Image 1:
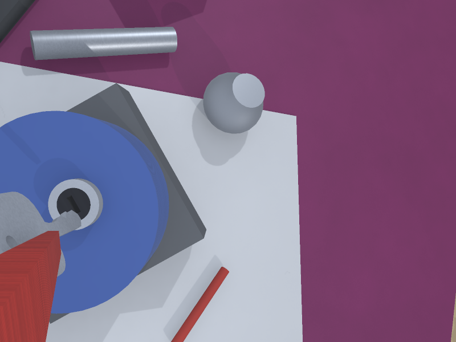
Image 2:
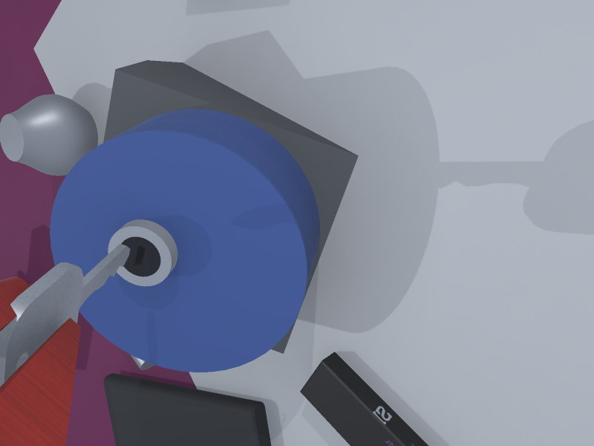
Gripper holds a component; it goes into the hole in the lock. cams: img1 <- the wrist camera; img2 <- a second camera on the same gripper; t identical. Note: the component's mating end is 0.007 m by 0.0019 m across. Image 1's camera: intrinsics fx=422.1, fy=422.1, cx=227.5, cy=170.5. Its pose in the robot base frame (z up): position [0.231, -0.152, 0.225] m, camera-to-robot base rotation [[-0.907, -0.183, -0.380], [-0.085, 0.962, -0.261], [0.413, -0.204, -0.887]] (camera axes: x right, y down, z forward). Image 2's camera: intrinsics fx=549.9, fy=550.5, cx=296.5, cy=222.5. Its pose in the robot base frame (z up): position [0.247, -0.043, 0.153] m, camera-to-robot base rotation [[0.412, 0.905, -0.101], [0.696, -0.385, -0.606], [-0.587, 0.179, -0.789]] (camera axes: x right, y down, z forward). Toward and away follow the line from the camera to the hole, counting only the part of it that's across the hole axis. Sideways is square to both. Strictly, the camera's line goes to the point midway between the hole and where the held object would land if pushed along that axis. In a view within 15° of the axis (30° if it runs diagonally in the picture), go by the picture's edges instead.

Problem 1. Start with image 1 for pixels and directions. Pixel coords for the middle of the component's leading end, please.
[77, 217]
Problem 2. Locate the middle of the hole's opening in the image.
[73, 204]
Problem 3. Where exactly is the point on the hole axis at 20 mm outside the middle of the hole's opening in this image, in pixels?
[51, 211]
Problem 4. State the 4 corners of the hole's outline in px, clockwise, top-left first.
[66, 197], [71, 195], [80, 211], [75, 214]
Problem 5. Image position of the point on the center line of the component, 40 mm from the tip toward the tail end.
[23, 238]
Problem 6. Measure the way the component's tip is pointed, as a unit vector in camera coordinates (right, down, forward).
[0.00, -0.03, 1.00]
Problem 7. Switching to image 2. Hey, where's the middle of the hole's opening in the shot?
[139, 256]
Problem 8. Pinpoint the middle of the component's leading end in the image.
[126, 250]
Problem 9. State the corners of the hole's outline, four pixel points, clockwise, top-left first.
[138, 245], [145, 247], [140, 268], [133, 265]
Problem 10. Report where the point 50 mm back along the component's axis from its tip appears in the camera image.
[11, 362]
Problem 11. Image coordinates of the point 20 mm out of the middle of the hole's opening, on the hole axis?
[107, 291]
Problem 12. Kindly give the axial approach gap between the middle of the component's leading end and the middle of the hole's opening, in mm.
7.6 mm
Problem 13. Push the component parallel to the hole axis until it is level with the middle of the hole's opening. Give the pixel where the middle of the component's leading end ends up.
[138, 239]
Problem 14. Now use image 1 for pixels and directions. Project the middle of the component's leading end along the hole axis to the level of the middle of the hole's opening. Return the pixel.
[84, 215]
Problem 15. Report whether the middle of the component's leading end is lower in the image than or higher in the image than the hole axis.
Lower
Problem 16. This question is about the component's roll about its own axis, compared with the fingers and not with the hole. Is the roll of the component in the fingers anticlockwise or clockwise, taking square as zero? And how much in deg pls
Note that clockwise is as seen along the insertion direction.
Anticlockwise, 30.6°
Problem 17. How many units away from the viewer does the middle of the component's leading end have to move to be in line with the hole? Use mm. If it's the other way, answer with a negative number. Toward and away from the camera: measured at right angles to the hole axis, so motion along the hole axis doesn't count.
2.4
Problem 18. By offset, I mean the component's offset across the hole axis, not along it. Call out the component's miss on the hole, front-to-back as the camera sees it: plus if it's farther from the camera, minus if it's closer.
-2.4 mm
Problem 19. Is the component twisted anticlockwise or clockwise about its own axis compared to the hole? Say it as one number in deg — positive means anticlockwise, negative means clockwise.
1.4
